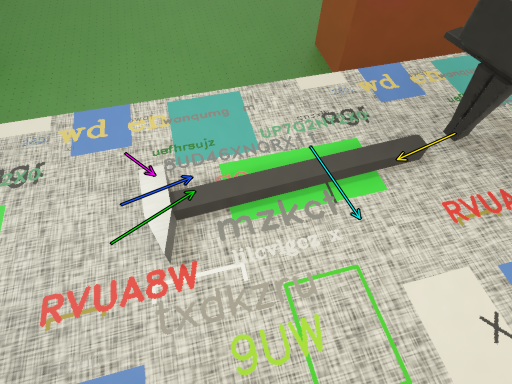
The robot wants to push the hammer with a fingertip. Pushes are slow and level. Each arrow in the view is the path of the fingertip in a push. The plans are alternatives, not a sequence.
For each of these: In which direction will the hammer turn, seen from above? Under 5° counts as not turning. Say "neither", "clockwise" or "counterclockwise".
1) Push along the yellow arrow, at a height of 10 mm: neither
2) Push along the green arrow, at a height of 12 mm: neither
